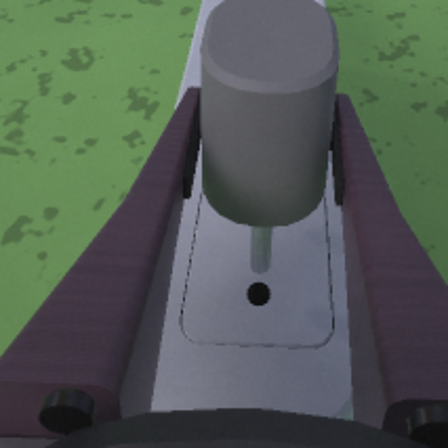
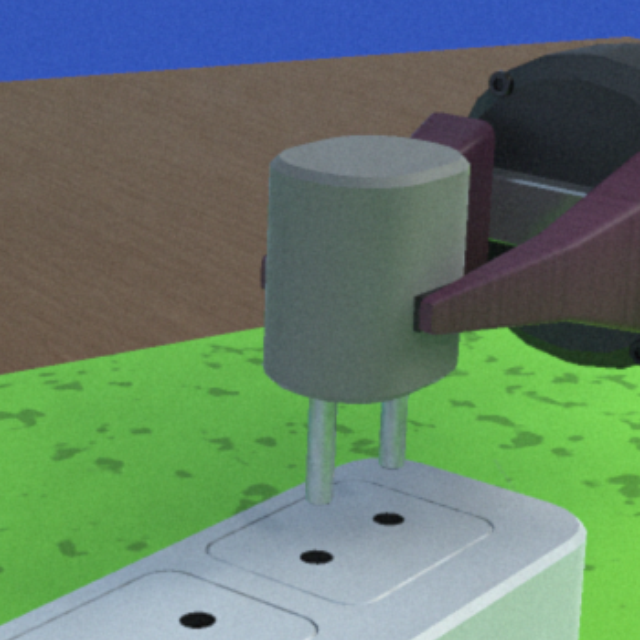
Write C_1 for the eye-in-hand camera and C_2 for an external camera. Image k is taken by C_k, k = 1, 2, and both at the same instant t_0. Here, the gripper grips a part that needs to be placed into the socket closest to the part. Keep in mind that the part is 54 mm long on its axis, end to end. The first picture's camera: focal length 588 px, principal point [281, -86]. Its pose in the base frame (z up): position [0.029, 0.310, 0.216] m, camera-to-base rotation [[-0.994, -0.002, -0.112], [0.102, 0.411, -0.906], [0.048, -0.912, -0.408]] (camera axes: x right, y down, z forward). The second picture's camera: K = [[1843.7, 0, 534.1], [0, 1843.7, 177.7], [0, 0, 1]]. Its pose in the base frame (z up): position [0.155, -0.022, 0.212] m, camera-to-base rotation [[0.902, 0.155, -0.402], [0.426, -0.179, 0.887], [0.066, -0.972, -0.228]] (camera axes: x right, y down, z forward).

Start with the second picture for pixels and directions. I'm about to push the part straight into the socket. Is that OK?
Yes. It's lined up and straight, so push it straight in.
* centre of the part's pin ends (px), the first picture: [262, 225]
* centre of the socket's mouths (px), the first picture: [260, 253]
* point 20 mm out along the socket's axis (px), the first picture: [263, 192]
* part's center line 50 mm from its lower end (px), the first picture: [270, 46]
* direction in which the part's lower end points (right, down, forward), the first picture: [-0.05, 0.91, 0.41]
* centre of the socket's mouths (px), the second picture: [353, 537]
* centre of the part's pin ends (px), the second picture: [356, 483]
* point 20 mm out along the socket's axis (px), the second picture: [359, 420]
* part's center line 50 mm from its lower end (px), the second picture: [370, 179]
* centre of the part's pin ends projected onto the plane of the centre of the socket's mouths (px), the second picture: [353, 537]
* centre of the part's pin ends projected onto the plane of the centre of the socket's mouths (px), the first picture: [260, 253]
